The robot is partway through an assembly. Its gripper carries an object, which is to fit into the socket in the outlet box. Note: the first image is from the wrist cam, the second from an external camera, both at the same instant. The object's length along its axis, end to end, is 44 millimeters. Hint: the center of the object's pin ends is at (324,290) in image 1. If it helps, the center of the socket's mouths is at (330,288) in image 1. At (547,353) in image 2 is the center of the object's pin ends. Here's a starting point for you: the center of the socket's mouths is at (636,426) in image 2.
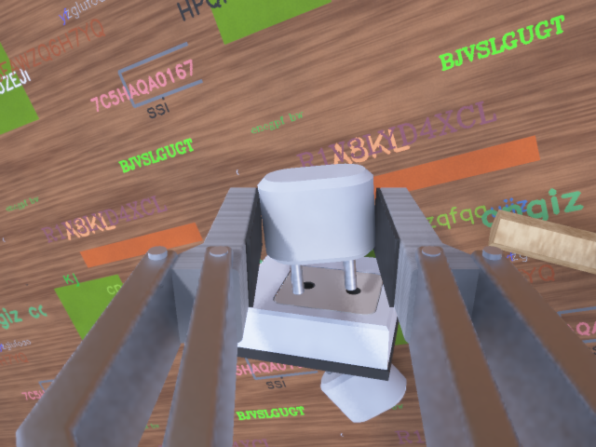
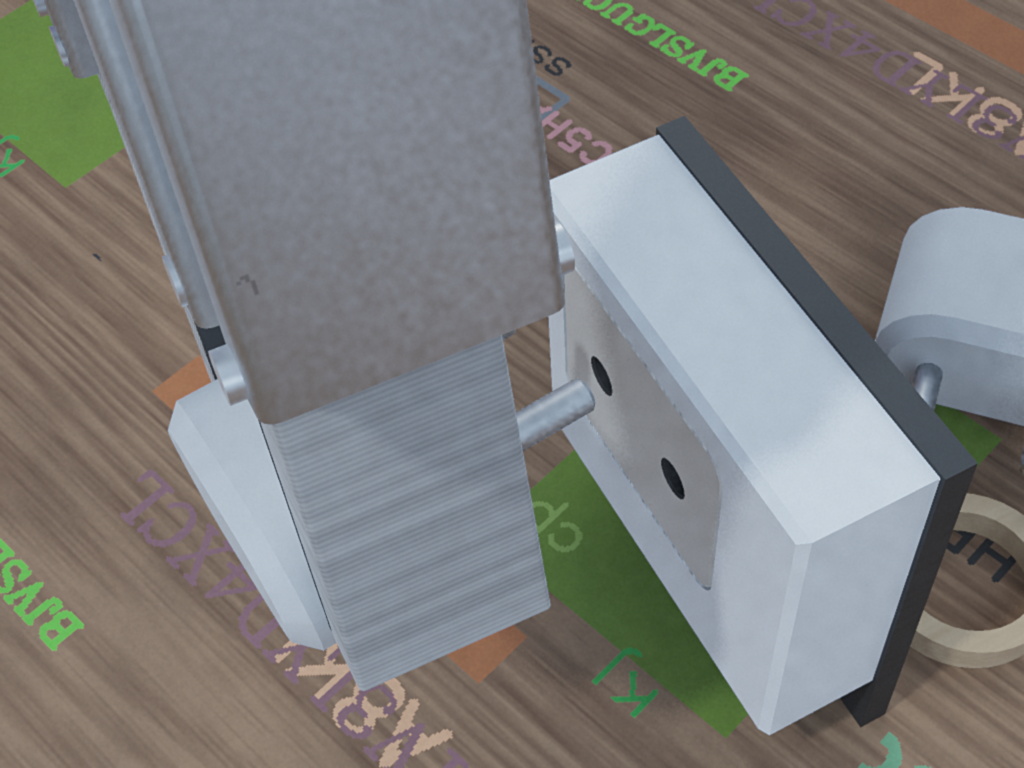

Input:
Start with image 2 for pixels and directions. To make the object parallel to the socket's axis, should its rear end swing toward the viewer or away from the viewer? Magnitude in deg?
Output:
Away, 1°
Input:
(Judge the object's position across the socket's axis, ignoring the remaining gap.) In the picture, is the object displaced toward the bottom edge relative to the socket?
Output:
No
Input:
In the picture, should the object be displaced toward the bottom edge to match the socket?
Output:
Yes
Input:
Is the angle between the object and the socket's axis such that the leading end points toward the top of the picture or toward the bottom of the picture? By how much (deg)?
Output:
Up, 5°
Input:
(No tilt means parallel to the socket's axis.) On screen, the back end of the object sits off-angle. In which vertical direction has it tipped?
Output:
Down
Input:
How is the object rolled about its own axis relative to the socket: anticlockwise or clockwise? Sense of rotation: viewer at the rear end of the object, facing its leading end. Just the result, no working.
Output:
Anticlockwise
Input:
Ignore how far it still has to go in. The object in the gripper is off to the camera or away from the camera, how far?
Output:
To the camera, 16 mm.
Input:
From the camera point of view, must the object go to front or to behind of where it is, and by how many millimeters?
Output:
To behind, 16 mm
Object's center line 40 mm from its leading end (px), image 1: (315,183)
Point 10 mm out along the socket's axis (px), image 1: (330,266)
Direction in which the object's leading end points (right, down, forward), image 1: [0.09, 0.93, 0.34]
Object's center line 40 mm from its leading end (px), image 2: (258,516)
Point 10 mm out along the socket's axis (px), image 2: (570,456)
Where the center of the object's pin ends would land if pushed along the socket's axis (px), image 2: (628,317)
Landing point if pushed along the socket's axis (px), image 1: (325,317)
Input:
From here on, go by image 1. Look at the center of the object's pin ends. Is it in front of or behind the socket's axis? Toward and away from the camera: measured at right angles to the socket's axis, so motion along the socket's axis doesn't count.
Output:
In front
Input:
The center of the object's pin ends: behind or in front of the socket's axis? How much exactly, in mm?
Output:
In front, 21 mm
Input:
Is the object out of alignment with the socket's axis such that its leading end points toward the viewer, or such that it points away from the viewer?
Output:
Toward
